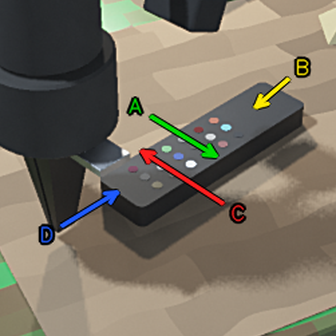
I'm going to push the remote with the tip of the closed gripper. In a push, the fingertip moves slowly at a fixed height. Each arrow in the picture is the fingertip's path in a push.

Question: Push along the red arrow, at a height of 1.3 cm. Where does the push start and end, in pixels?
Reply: From [222, 203] to [142, 151]

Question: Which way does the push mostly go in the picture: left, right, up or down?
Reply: left

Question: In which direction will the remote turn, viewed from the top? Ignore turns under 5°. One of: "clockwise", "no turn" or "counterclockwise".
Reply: clockwise
